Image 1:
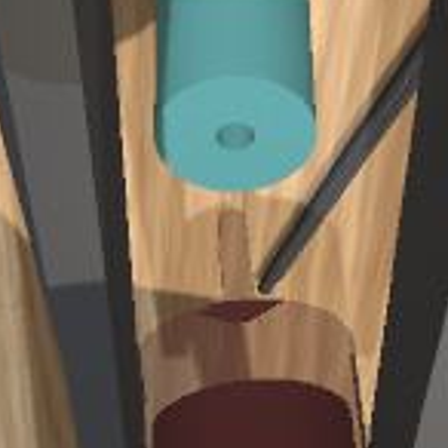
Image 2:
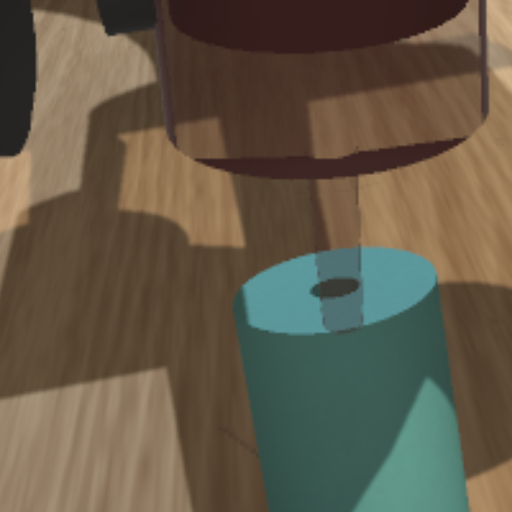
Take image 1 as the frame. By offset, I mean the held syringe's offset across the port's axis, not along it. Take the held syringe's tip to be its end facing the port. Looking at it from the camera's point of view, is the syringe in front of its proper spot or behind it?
behind
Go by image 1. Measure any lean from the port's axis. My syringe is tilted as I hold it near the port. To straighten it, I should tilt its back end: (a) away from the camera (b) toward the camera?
b
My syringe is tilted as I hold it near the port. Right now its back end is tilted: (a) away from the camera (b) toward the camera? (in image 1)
a
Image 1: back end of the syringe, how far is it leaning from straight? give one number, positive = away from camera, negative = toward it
+7°
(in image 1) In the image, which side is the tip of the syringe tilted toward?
Left
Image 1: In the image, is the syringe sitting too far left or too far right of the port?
Left
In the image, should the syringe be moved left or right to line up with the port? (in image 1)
Right
